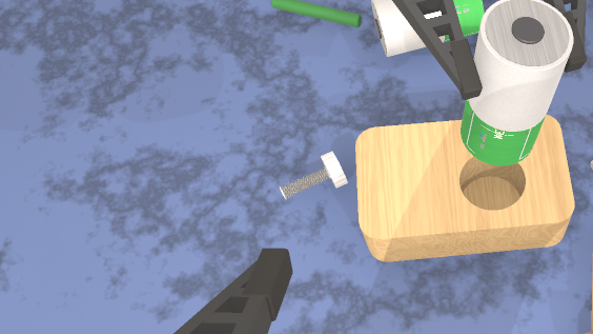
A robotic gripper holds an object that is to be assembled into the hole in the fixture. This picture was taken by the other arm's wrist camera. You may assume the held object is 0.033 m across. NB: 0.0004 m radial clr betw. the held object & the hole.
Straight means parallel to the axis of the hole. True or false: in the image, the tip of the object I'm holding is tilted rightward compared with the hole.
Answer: False
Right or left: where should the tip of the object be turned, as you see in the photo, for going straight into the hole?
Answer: right
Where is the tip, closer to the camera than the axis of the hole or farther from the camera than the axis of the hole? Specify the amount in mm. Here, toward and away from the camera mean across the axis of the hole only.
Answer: 2 mm closer
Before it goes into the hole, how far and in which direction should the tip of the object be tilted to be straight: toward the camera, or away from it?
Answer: 3° away from the camera
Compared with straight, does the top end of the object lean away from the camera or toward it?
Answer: away
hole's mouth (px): [492, 180]
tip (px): [497, 133]
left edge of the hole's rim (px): [459, 177]
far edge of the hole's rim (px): [495, 151]
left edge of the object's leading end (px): [460, 128]
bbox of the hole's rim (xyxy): [459, 151, 525, 210]
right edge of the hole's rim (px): [525, 183]
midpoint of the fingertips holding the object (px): [524, 80]
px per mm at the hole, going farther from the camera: 1.7
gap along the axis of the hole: 46 mm
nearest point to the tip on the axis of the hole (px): [496, 130]
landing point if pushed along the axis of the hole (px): [493, 183]
